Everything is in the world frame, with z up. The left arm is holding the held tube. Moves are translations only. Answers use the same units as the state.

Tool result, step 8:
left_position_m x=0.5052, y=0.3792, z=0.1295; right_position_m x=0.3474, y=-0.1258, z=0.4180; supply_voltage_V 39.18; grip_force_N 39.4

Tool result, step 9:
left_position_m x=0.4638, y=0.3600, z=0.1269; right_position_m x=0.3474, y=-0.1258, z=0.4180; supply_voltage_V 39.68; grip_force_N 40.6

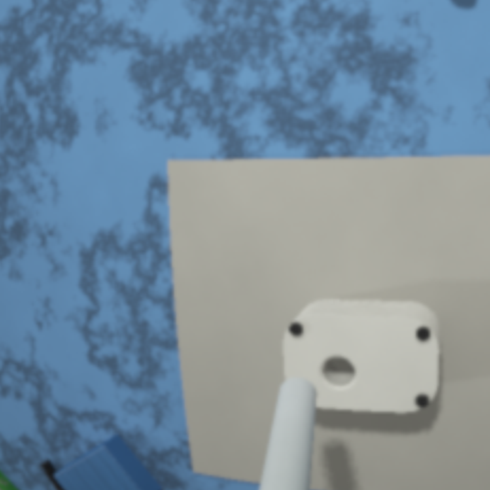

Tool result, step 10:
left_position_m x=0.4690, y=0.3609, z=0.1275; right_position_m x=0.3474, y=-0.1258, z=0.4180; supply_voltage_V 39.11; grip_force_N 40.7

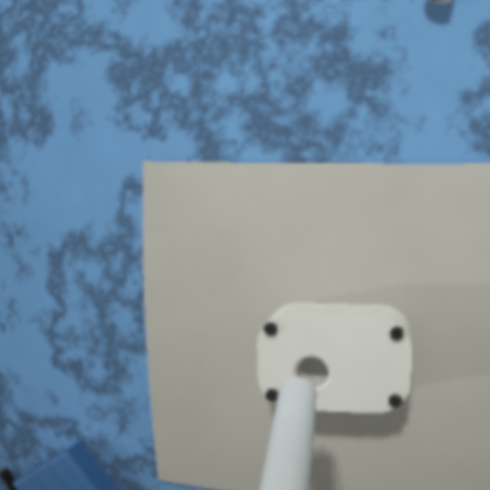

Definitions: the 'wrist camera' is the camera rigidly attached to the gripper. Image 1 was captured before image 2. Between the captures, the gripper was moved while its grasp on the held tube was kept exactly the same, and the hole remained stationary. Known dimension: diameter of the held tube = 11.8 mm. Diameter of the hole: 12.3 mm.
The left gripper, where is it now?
x=0.4690, y=0.3609, z=0.1275
